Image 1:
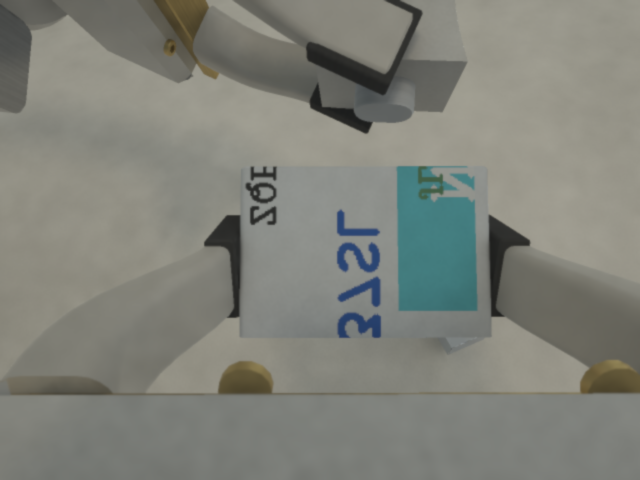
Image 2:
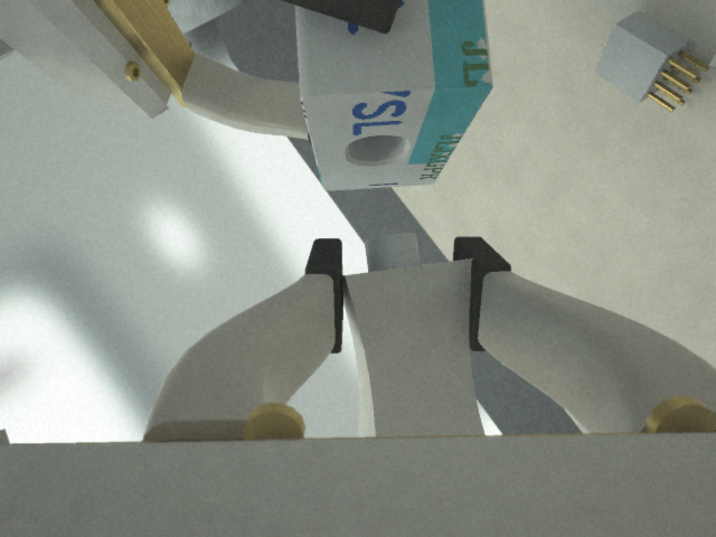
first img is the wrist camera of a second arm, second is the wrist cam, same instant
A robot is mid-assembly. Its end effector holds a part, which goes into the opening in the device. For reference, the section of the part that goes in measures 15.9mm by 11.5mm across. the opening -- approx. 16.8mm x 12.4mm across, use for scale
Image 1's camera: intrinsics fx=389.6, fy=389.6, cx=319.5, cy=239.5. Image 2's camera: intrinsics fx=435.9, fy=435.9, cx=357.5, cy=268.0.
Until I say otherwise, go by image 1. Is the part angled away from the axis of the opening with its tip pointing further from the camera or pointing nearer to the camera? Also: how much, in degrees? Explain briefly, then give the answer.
Tip at [383, 113]
10 mm back along its center line: [385, 78]
If it were straight, that would be at [382, 77]
The difference has a component of 1.4 px further from the camera
At about 1.75 px/mm, that's 1.4 / 1.75 = 0.8 mm
Its tail end leans asin(0.8 / 10) = 5° that way, so its tip points nearer to the camera
Answer: 5° nearer

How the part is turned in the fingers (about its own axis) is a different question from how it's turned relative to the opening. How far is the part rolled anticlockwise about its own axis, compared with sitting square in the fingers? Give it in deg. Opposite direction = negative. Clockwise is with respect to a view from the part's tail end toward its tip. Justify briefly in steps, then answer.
Across its tip, its midline runs from [355, 112] to [411, 114]
Square in the fingers, that would run from [355, 111] to [411, 116]
So it's rolled about 6° clockwise
Answer: -6

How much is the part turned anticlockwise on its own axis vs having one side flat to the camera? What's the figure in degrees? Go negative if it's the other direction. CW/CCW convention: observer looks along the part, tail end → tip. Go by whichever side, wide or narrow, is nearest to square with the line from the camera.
3

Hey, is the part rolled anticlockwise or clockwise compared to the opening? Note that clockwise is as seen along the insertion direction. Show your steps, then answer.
Across its tip, its midline runs from [355, 112] to [411, 114]
Matched to the opening, that would run from [355, 111] to [411, 116]
So it's rolled about 5° clockwise
Answer: clockwise

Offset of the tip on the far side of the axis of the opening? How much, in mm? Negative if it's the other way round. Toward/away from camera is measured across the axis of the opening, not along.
3.0

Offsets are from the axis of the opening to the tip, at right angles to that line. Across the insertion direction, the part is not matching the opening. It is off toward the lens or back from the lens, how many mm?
Back from the lens, 3.0 mm.

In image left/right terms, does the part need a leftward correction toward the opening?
Yes
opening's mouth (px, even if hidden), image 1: [355, 179]
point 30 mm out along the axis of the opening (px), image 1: [354, 66]
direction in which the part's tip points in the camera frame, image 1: [-0.08, 0.99, -0.13]
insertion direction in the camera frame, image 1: [0.00, 1.00, -0.06]
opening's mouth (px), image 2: [377, 152]
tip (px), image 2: [389, 237]
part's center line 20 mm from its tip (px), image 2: [400, 321]
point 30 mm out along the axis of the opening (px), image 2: [386, 287]
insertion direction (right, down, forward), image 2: [-0.07, -0.99, 0.10]
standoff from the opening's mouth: 18.0 mm
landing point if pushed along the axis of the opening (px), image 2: [383, 163]
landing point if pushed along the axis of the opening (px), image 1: [384, 180]
